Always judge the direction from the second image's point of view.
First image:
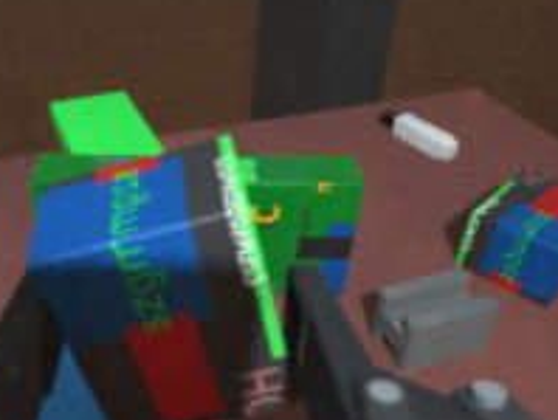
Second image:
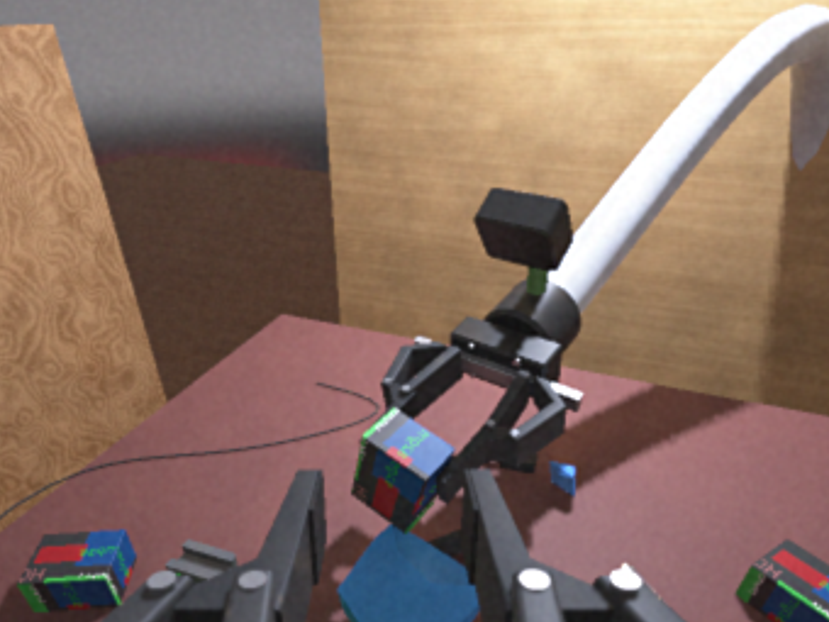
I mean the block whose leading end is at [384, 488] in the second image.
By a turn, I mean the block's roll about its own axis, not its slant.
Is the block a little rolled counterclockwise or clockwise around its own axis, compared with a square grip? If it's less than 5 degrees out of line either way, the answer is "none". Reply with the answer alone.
Clockwise
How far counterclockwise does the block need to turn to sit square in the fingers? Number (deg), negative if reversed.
15.4
